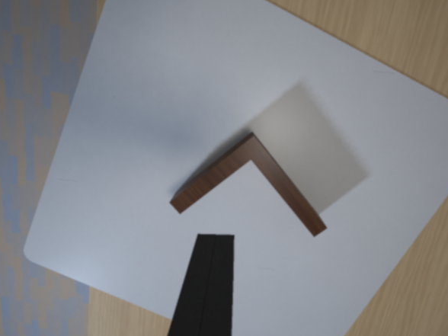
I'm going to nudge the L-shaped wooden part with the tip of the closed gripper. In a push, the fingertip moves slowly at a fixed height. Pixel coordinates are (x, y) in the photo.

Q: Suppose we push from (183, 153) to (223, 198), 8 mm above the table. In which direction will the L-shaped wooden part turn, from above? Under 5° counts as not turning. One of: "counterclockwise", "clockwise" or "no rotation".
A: counterclockwise
